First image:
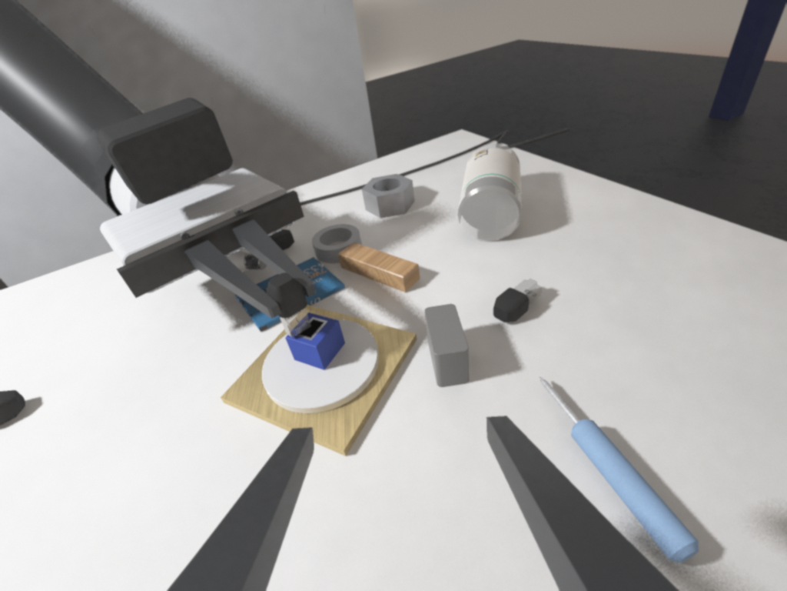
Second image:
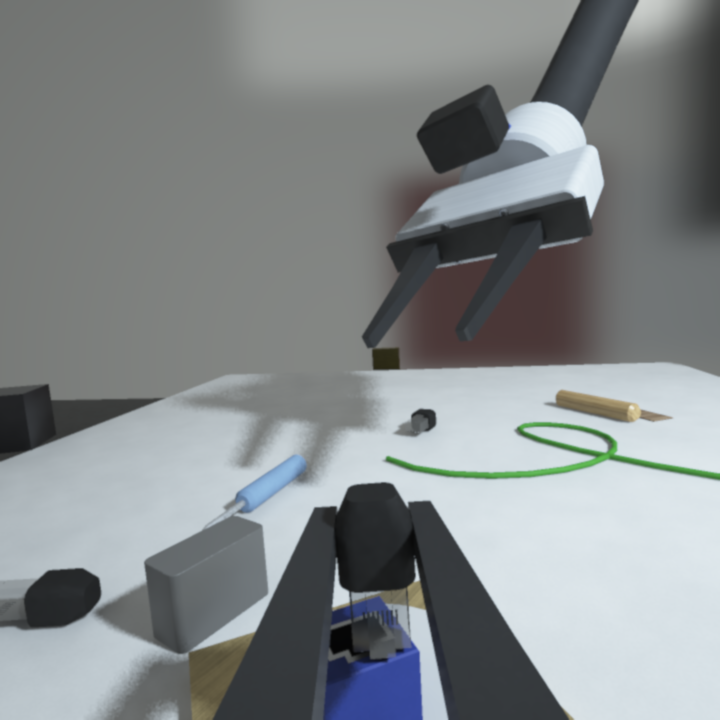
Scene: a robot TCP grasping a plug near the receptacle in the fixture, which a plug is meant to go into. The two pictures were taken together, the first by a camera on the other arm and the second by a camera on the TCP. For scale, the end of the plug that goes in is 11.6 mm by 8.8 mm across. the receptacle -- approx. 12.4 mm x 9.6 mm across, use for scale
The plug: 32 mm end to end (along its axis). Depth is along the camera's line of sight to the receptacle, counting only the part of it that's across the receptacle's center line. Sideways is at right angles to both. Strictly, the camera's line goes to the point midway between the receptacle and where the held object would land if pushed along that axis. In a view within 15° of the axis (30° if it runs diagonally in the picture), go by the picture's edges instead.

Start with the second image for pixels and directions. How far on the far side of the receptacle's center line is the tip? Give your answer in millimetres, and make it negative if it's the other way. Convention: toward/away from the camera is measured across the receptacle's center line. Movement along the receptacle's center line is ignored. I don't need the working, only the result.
-4
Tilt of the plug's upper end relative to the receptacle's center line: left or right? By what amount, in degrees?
1 degree left
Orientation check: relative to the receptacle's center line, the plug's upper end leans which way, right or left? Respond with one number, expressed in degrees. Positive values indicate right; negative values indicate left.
-1
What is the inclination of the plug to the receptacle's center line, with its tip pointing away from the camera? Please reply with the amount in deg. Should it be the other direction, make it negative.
0
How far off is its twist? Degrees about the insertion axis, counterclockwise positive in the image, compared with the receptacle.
-22
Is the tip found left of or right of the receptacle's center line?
Right
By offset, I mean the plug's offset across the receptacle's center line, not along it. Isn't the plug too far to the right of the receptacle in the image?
Yes
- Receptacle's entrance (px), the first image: (312, 328)
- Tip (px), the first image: (298, 329)
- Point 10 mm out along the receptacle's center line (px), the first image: (307, 314)
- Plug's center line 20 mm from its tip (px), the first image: (287, 299)
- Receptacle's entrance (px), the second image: (354, 634)
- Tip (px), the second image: (381, 638)
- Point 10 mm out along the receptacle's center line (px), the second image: (351, 591)
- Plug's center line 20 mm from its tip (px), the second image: (375, 549)
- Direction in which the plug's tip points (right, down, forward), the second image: [0.07, 0.99, 0.14]
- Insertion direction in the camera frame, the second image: [0.06, 0.99, 0.13]
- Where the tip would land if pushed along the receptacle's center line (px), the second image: (382, 644)
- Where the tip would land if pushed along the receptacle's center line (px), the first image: (299, 331)
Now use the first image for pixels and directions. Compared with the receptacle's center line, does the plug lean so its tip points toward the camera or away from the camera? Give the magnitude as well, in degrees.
0 degrees
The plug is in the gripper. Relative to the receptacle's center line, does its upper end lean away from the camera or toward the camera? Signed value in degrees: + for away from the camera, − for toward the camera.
0
